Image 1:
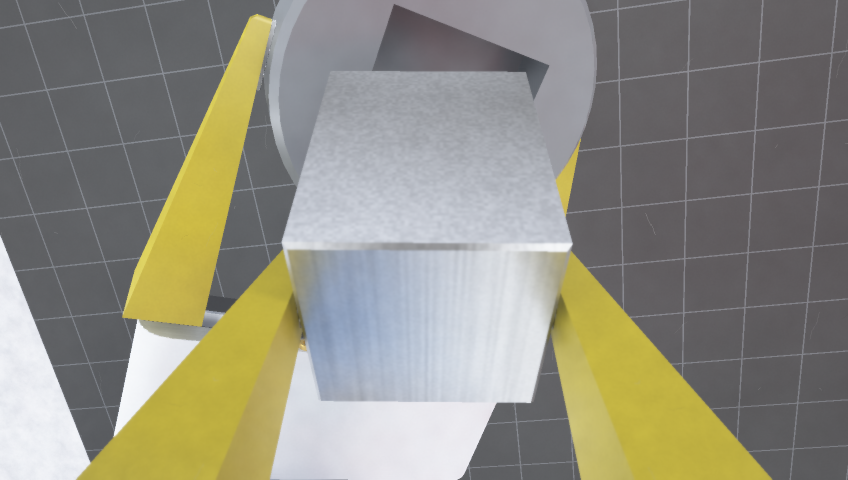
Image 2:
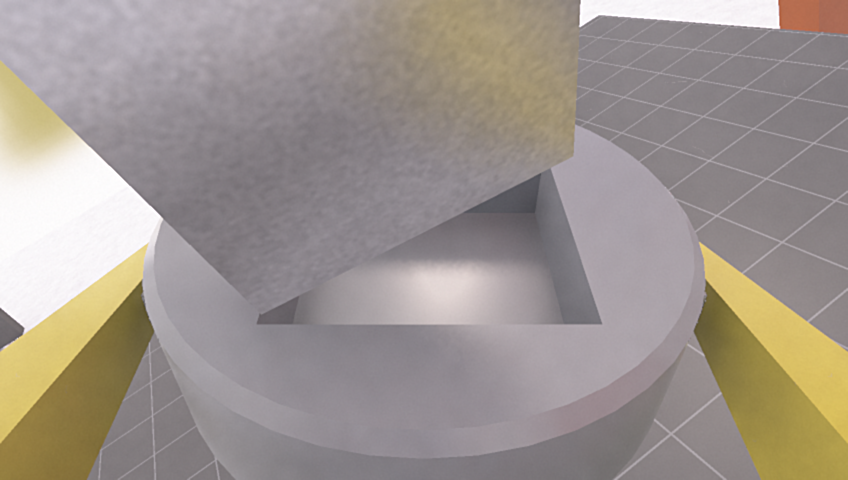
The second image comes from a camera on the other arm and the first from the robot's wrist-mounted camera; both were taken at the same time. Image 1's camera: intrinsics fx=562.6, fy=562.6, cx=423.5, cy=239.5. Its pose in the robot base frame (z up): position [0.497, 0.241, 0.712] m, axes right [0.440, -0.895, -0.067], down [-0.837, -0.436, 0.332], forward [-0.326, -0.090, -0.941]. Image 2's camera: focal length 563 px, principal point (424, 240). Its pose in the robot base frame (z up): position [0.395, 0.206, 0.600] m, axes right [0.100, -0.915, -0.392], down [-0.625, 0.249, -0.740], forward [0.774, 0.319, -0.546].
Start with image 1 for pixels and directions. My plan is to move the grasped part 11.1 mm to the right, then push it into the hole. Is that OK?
Not yet. Swing the grasped part's rear end 17 degrees to the right and 13 degrees toward the top of the picture, pivoting on its leading end. Twist it 23 degrees clockwise, as seen from its rear end. Then make that move, and guide it straight in.
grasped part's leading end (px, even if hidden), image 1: (427, 151)
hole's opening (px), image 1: (443, 122)
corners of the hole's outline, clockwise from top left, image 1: (393, 3), (549, 65), (482, 214), (336, 179)
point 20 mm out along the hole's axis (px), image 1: (468, 145)
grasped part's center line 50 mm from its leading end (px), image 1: (426, 300)
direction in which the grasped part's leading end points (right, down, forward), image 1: [0.01, -0.68, 0.74]
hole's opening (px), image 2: (428, 220)
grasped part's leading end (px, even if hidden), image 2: (360, 130)
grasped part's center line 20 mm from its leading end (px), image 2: (313, 15)
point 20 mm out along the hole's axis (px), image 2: (428, 117)
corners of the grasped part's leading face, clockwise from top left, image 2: (200, 108), (427, 1), (564, 159), (268, 309)
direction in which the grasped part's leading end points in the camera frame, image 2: [0.19, 0.53, 0.83]
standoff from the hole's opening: 20.1 mm
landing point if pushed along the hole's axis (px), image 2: (369, 236)
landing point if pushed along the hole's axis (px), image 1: (406, 127)
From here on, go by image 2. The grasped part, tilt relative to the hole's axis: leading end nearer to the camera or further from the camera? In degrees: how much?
further, 18 degrees
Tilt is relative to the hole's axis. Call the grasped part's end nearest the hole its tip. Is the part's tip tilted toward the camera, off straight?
No.
